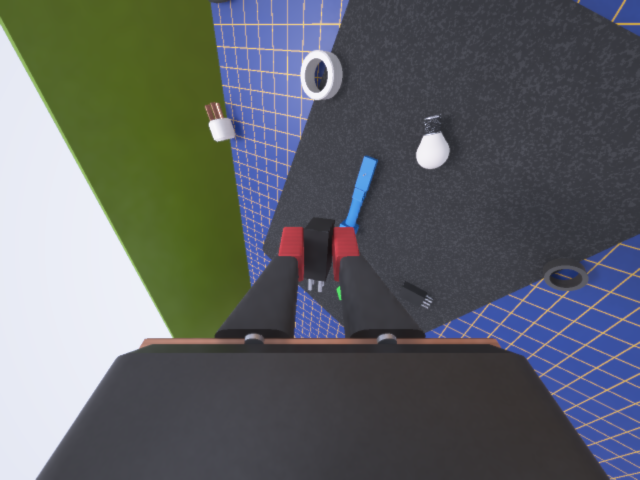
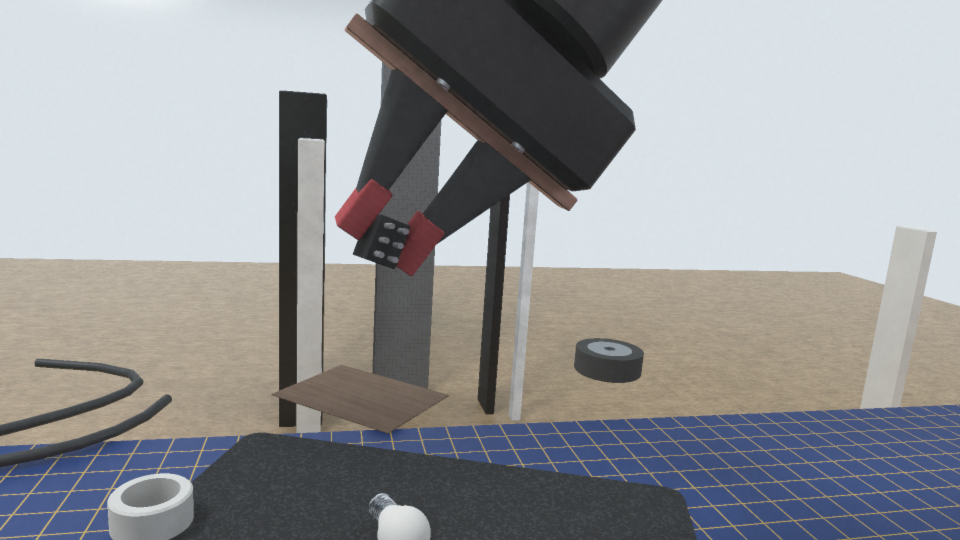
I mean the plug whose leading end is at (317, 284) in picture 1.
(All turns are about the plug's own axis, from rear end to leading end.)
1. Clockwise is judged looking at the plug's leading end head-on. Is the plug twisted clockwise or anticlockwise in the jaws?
anticlockwise
